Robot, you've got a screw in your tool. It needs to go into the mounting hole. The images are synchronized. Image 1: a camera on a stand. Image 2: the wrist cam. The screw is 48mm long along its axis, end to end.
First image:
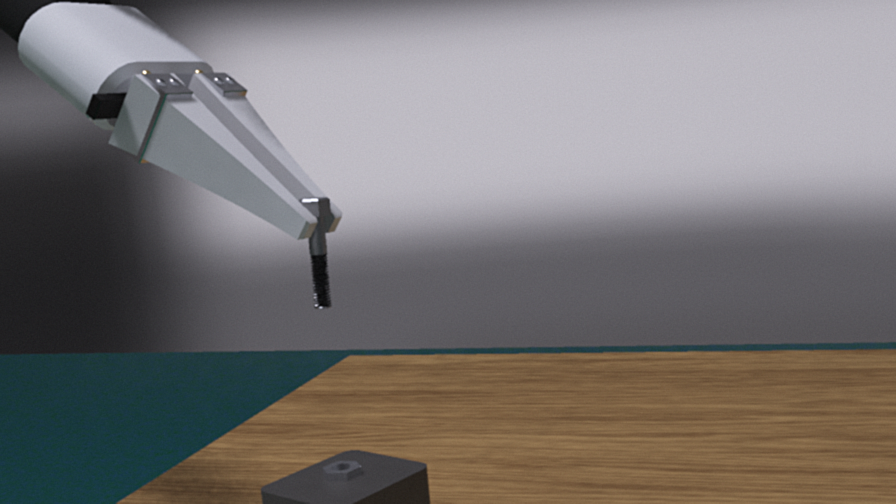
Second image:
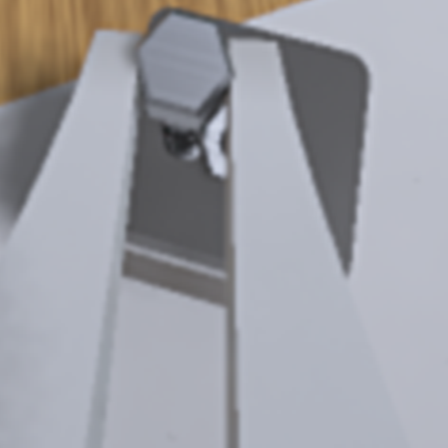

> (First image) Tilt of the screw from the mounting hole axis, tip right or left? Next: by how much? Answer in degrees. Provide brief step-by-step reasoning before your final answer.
Tip at x=323, y=307
30 mm back along its center line: x=317, y=240
If it were straight, that would be at x=316, y=240
The difference has a component of 1.4 px right
At about 2.3 px/mm, that's 1.4 / 2.3 = 0.6 mm
Its rear end leans asin(0.6 / 30) = 1° that way, so its tip points left
So: 1° left
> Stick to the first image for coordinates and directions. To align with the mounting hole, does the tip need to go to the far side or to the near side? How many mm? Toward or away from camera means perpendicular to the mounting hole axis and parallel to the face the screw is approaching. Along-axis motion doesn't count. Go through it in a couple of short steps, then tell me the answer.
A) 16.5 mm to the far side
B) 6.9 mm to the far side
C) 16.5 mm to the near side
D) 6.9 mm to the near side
Tip at x=323, y=307, mounting hole at x=341, y=466
Gap along the axis ≈ 68.0 mm
Pushed straight in, it lands at x=338, y=455
Its miss has a component of 11.9 px to the far side
Scale that way ≈ 0.72 px/mm
Offset = 11.9 / 0.72 = 16.5 mm
So: C
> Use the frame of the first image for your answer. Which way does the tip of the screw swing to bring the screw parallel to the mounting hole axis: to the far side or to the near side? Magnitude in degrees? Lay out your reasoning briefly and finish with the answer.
If it were straight, the screw would be seen about 80° from end-on
It's seen about 80° from end-on
Its rear end leans 80 - 80 = 0°
So: 0°
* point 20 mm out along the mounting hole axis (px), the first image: x=336, y=422
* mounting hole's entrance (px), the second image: x=237, y=143
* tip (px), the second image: x=184, y=134
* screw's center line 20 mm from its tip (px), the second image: x=184, y=108
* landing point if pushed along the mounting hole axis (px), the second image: x=182, y=190
